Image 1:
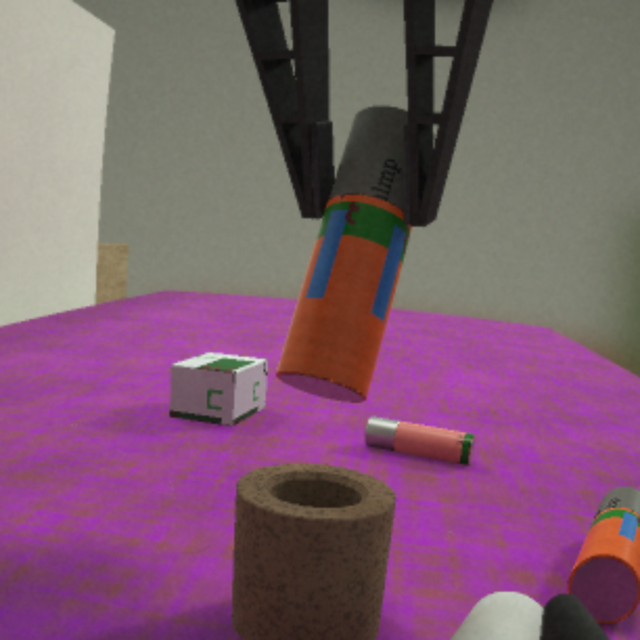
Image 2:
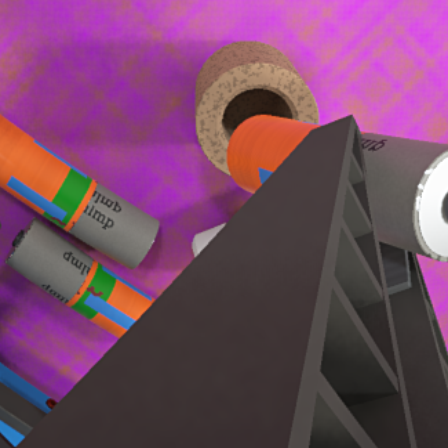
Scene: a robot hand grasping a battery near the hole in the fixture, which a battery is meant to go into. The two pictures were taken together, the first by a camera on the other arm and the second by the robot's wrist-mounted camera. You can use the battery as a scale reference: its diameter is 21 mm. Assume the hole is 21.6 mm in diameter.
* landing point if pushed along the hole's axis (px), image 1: (312, 489)
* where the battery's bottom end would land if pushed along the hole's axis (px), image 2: (253, 125)
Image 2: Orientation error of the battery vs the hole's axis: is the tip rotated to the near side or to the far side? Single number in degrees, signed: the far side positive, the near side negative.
3.8
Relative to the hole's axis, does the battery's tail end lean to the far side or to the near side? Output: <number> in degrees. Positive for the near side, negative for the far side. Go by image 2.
3.8
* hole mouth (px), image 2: (258, 124)
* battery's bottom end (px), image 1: (320, 388)
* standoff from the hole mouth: 23.9 mm
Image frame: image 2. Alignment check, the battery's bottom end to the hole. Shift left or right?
right
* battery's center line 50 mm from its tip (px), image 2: (384, 187)
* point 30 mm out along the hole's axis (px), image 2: (270, 161)
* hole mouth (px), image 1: (316, 488)
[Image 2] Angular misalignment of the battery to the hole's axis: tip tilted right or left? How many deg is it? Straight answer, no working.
left, 25.1°
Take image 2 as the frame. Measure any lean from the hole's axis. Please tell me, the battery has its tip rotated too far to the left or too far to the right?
Too far to the left.
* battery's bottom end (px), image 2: (261, 154)
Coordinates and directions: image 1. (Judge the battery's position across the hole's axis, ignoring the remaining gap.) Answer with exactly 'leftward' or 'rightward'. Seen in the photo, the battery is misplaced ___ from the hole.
leftward
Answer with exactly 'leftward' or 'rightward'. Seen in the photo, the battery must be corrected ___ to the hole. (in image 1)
rightward
